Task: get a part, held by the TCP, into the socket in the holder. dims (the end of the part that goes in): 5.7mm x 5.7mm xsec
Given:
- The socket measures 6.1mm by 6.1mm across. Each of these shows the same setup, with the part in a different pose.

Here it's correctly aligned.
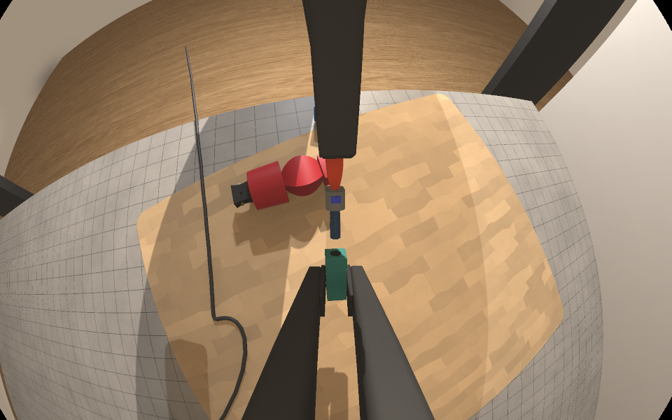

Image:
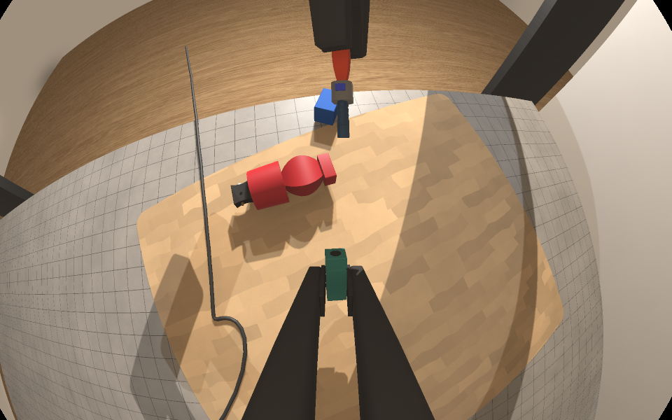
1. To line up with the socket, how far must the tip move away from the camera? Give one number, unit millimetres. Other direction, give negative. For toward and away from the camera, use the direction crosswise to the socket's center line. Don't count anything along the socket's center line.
-1

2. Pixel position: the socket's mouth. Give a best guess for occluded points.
(335, 253)

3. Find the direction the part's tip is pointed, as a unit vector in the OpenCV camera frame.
[0.02, 0.97, 0.25]

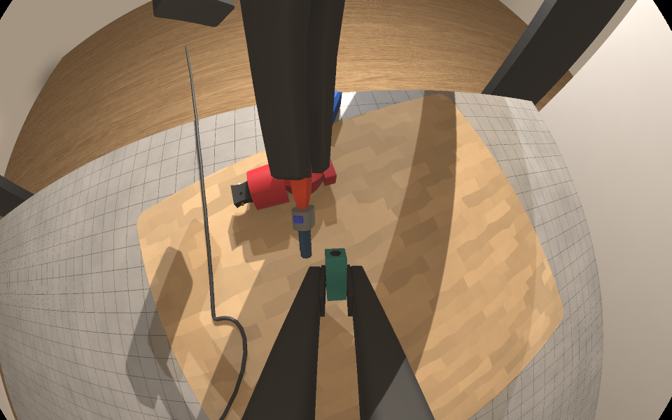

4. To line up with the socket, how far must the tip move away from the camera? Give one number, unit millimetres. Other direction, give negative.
5

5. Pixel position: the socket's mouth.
(335, 253)

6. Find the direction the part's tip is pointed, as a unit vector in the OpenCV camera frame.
[0.02, 0.95, 0.33]

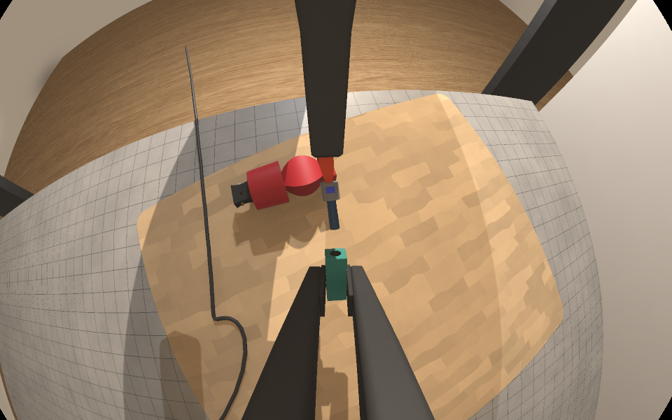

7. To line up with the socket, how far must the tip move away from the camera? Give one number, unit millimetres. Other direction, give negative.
-10

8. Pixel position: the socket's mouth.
(335, 253)

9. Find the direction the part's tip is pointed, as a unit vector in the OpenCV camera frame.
[0.13, 0.97, 0.23]

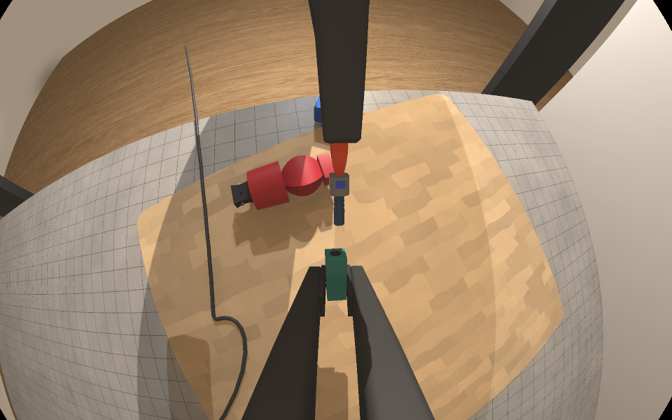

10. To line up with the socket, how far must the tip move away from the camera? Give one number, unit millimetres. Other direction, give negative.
-3

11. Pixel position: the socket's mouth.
(335, 253)

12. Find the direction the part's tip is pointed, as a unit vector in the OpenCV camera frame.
[0.01, 0.93, 0.37]

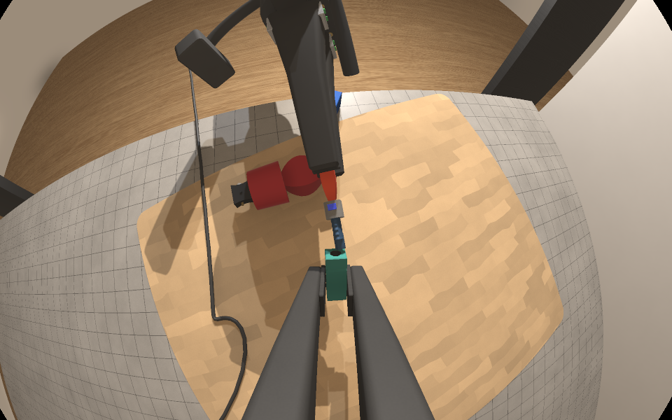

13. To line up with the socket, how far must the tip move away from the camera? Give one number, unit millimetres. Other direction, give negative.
-2

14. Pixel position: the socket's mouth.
(335, 253)

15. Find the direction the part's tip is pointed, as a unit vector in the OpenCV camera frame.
[0.17, 0.98, -0.09]

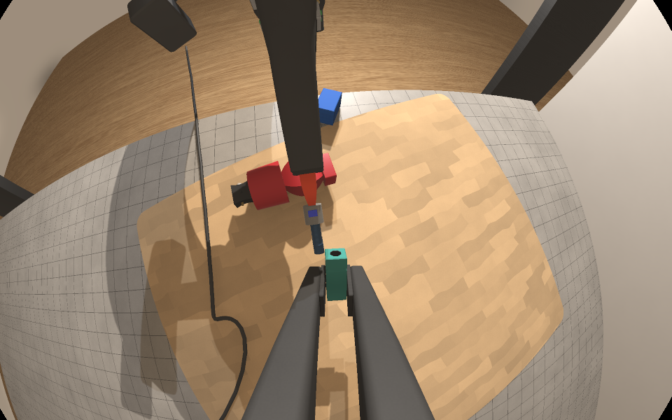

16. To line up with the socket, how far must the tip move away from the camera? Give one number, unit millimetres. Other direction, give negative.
0

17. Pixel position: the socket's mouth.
(335, 253)

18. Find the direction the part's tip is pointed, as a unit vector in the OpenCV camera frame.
[0.14, 0.98, 0.16]

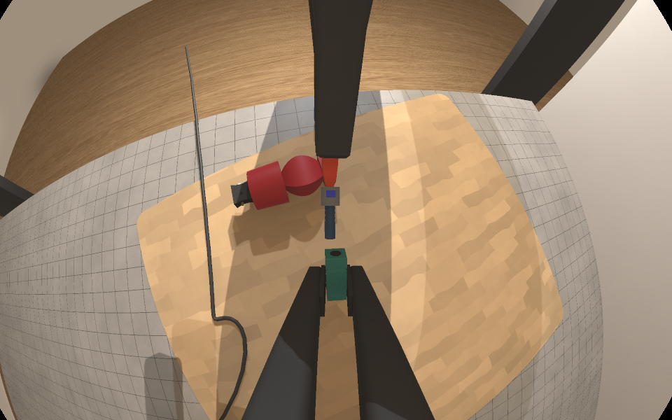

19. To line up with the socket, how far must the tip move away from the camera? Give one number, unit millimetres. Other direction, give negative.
3

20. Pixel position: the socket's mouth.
(335, 253)

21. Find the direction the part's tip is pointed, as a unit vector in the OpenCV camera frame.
[0.00, 1.00, 0.08]
